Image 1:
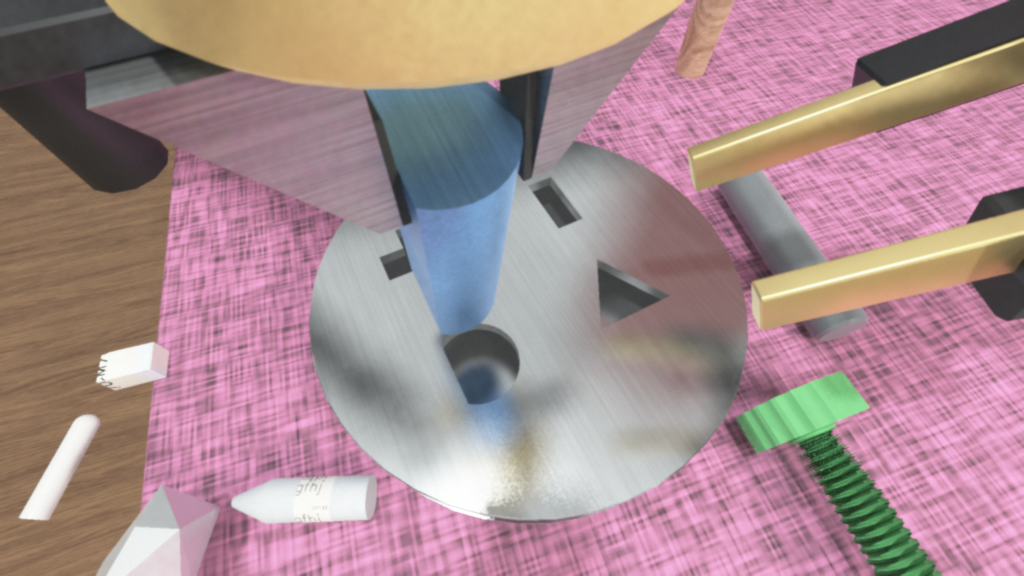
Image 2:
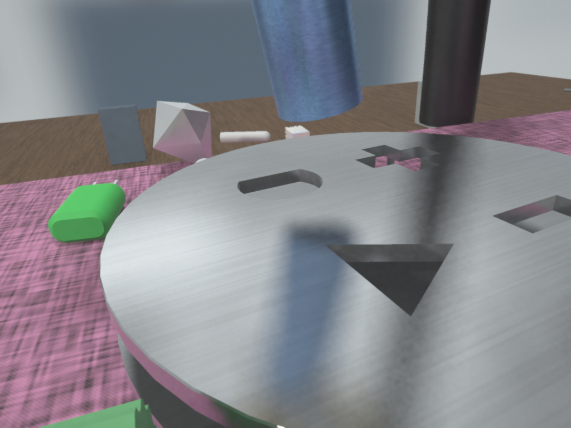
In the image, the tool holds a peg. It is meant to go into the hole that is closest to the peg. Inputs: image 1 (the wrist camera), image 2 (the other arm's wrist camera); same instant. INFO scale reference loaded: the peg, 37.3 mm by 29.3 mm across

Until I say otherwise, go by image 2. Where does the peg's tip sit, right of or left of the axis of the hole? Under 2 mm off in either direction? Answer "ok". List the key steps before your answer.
Tip at (319, 105), hole at (280, 182)
Gap along the axis ≈ 31.3 mm
Pushed straight in, it lands at (320, 173)
Its miss has a component of 41.0 px right
Scale that way ≈ 2.18 px/mm
Offset = 41.0 / 2.18 = 18.8 mm
Final answer: right

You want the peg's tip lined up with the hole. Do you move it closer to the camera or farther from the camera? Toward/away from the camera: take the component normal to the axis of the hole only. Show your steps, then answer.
Image 2: tip at (319, 105), hole at (280, 182)
Image 1: tip at (450, 290), hole at (477, 362)
Let g be the gap along the axis, d the offset away from image 2's camera, and s the offset to the right in image 2
s ≈ 18.8 mm
In image 2 it looks 32.3 mm out along the axis: 0.93 g + 0.36 d - 0.02 s = 32.3
In image 1 it looks -5.9 mm across the axis (right is positive): -0.98 d + 0.2 s = -5.9
Solving: g = 31.3 mm, d = 9.9 mm
Final answer: closer

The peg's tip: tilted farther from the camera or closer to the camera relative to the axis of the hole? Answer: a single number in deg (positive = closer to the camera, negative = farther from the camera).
-5
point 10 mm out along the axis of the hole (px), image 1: (475, 353)
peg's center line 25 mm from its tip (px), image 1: (447, 265)
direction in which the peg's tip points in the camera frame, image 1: [-0.10, 0.36, 0.93]
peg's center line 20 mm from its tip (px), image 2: (311, 58)
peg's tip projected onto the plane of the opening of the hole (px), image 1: (457, 324)

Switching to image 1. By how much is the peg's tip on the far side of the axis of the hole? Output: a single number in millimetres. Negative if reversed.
20.6

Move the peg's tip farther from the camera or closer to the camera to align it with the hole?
closer
